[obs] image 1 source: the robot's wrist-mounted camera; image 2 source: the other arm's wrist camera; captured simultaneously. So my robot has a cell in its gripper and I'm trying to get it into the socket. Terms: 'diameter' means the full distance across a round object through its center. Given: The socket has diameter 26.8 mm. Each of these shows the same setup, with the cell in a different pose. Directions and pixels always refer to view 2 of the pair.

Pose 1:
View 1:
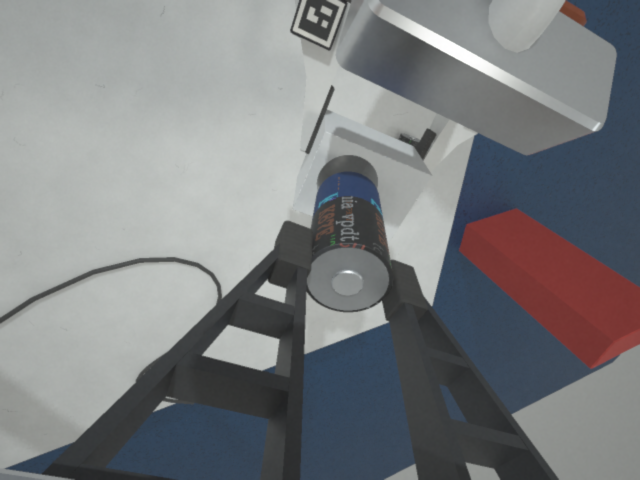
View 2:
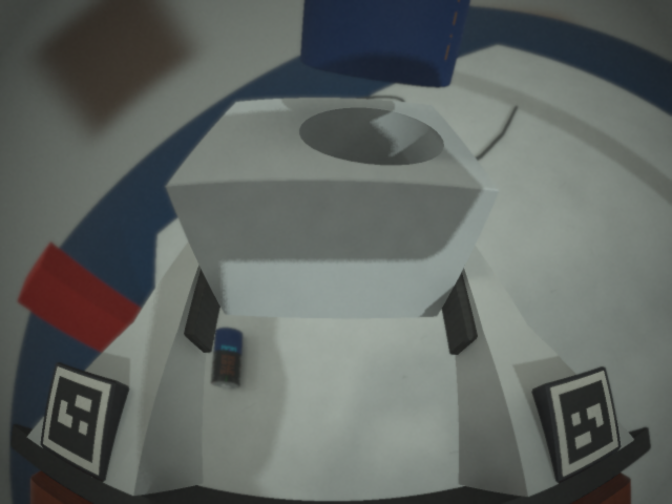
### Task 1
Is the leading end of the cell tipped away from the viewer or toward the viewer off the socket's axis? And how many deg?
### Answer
0.6° toward
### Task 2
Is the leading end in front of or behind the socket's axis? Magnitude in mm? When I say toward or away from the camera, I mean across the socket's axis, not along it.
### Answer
2 mm behind

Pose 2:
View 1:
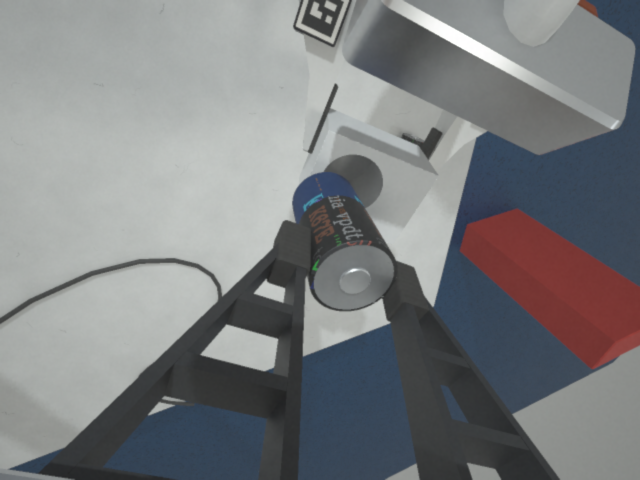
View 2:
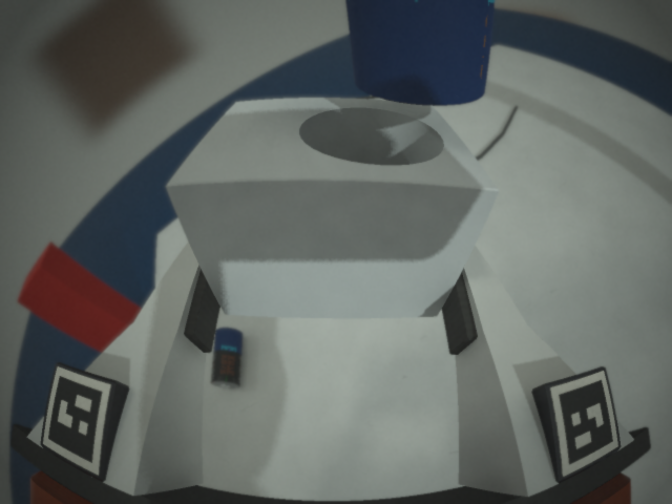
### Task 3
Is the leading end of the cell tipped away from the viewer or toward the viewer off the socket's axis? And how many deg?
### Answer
7.4° away
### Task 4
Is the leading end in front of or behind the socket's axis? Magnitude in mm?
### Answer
9 mm behind

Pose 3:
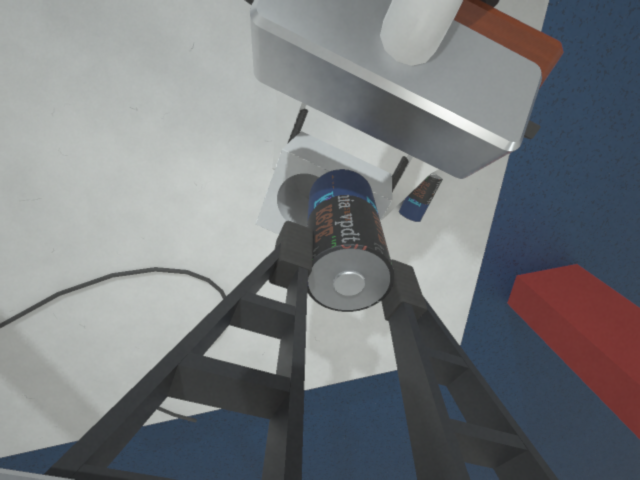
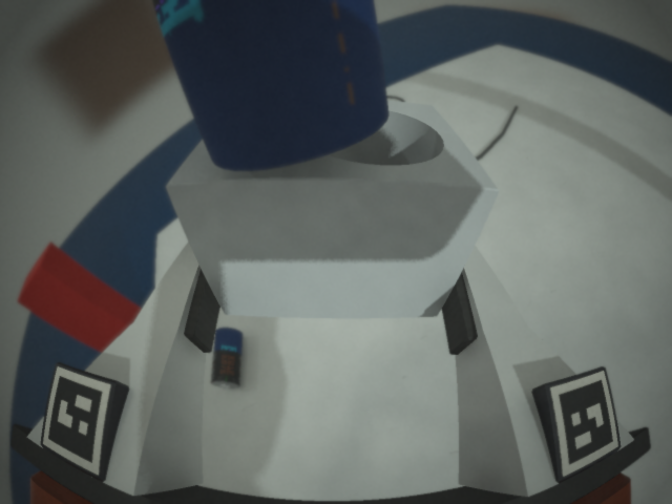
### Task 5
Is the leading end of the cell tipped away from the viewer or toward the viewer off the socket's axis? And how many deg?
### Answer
1.5° toward
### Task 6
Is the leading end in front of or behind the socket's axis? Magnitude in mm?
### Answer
11 mm in front

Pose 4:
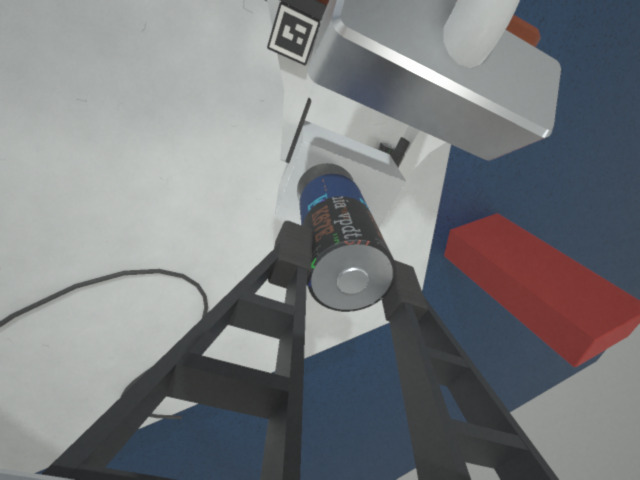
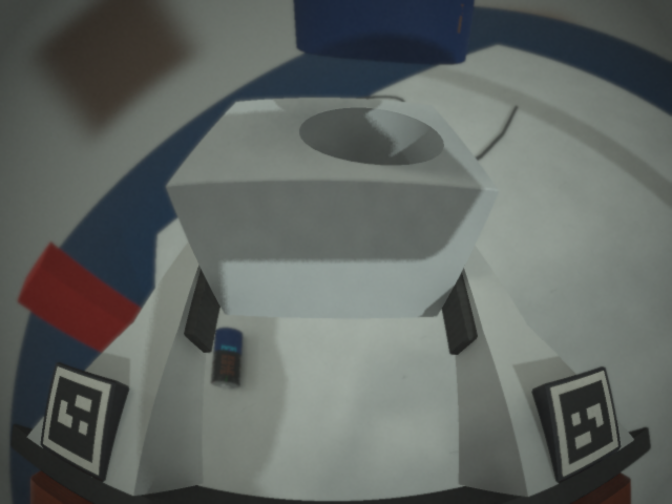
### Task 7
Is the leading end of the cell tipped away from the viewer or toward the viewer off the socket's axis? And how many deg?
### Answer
3.2° away
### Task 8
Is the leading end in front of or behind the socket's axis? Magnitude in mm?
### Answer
2 mm in front

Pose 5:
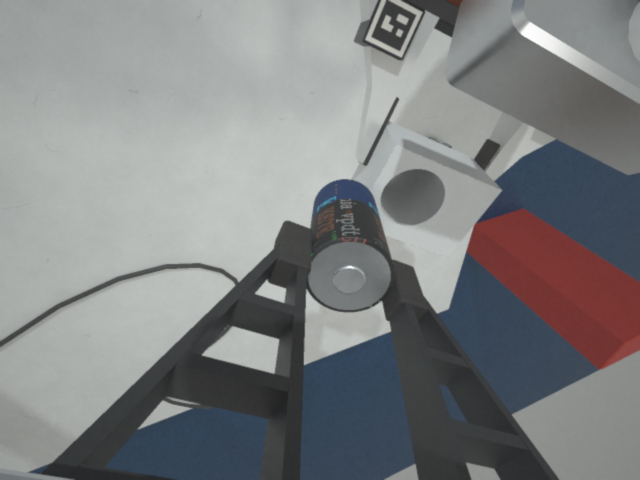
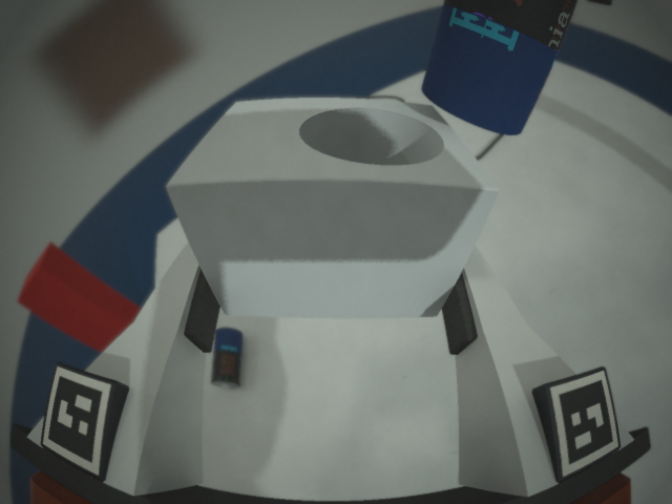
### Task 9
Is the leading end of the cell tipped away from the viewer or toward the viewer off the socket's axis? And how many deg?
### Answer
4.2° away
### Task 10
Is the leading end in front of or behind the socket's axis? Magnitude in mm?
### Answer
21 mm behind

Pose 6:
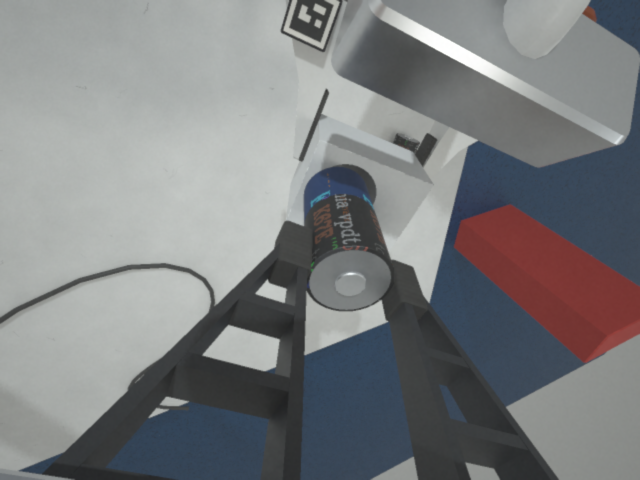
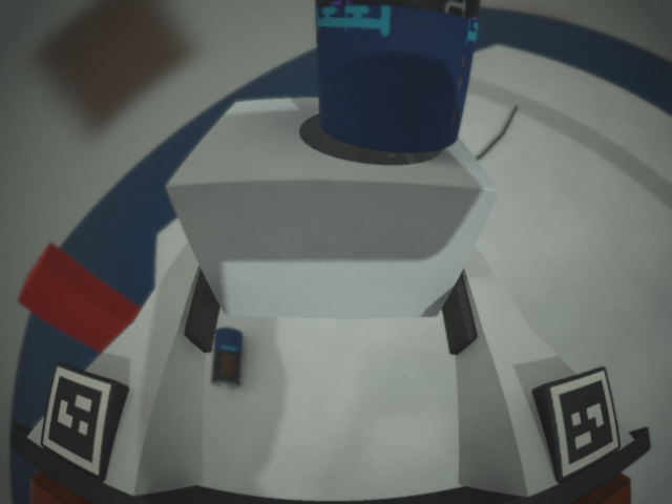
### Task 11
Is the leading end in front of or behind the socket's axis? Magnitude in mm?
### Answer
2 mm behind
